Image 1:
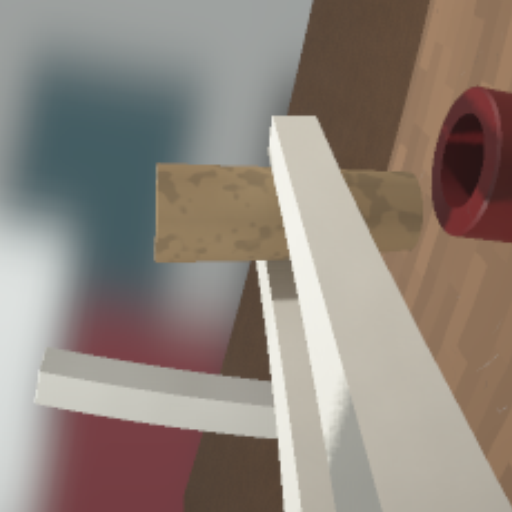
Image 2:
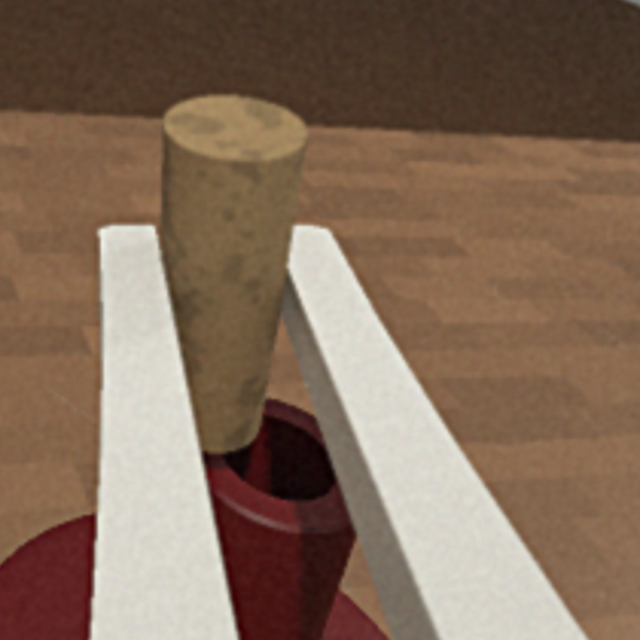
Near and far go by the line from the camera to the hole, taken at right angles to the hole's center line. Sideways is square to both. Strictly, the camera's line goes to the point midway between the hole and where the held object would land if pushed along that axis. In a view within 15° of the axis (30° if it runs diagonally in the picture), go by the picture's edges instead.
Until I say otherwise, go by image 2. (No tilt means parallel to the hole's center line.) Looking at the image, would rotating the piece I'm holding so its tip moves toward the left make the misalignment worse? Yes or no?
No

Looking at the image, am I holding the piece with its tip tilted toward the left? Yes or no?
No

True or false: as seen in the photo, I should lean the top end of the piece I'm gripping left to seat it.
False

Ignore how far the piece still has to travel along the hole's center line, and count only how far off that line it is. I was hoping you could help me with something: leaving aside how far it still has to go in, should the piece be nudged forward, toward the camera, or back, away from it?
back

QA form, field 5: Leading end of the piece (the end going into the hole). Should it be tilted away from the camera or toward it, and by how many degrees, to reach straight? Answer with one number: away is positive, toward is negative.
-6°

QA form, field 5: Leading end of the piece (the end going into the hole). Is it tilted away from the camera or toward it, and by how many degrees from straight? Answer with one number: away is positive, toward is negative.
6°

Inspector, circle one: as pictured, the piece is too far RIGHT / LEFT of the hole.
Left

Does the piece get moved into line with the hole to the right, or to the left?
right
